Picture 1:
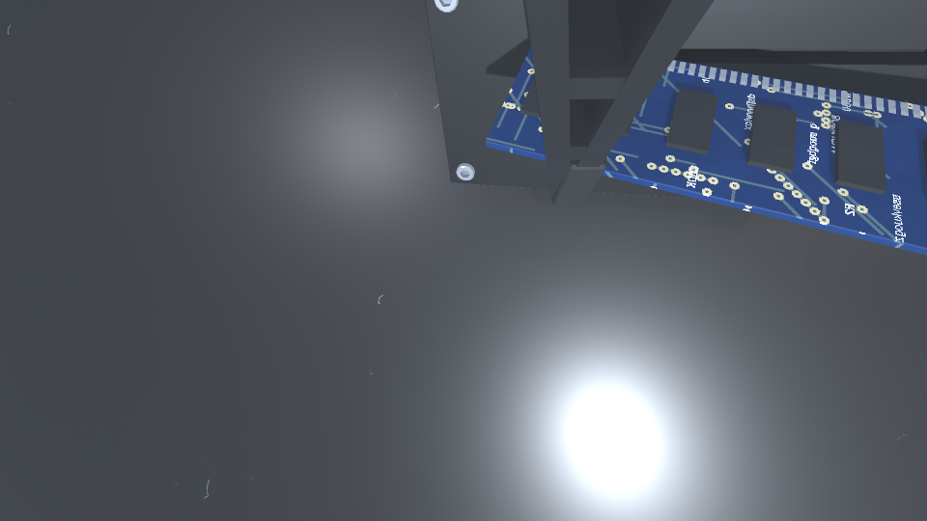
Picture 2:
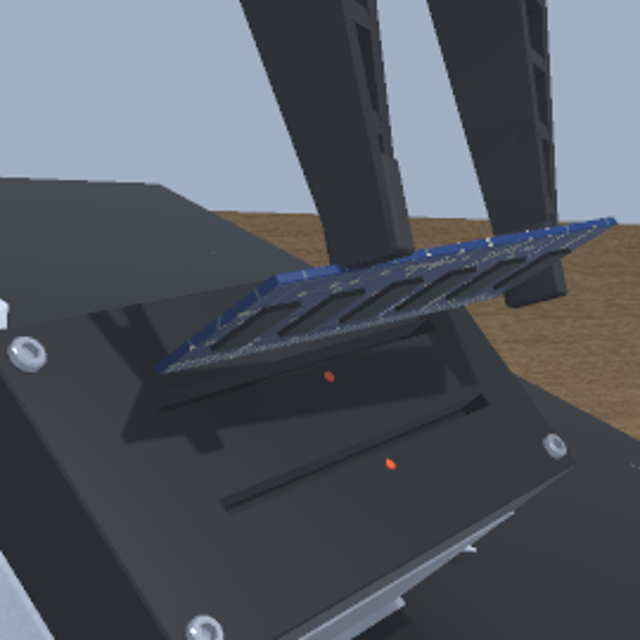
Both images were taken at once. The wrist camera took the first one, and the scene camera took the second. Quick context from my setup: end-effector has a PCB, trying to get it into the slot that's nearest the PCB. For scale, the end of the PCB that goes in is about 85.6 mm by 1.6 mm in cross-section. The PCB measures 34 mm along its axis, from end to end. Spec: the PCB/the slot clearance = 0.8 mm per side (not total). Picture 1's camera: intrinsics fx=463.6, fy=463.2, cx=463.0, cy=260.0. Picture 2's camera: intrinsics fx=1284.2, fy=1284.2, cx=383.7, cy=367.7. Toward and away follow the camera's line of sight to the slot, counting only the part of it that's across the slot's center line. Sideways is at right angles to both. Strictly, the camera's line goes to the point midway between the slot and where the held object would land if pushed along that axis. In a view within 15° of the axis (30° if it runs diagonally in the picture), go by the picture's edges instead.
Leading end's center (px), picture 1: (739, 74)
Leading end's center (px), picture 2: (345, 328)
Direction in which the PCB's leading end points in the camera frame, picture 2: [-0.62, 0.38, 0.69]
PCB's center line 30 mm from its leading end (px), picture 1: (722, 184)
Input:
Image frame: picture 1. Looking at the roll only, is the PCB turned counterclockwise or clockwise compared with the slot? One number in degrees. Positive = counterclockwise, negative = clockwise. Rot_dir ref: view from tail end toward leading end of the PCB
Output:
-5.1
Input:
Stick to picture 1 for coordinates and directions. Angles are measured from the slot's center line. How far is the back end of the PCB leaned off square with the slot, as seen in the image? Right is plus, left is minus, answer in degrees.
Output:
-14.3°
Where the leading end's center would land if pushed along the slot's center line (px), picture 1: (732, 54)
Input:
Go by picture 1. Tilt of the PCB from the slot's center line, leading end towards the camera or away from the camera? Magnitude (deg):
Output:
Towards, 3.0 degrees
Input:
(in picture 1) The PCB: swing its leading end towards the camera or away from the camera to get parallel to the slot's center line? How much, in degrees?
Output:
Away, 3.0 degrees
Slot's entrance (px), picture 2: (315, 357)
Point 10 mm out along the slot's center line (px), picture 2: (349, 326)
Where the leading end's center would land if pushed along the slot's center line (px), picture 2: (315, 356)
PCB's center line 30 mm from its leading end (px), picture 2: (455, 256)
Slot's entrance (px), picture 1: (729, 56)
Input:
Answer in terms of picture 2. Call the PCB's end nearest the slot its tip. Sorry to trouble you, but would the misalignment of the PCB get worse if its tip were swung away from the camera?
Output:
Yes
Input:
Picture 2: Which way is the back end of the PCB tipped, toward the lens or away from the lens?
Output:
Toward the lens
